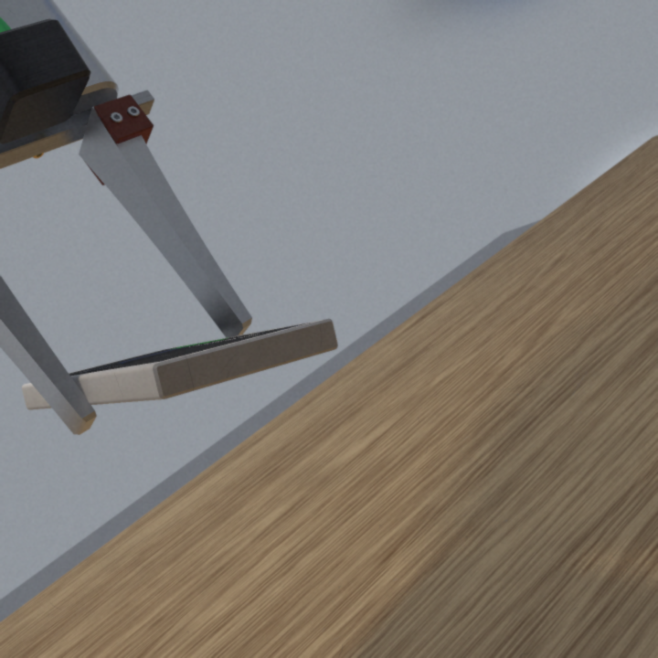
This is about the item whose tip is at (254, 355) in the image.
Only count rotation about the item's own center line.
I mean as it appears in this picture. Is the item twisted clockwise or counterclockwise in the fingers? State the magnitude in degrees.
clockwise, 15°
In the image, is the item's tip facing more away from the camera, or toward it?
toward
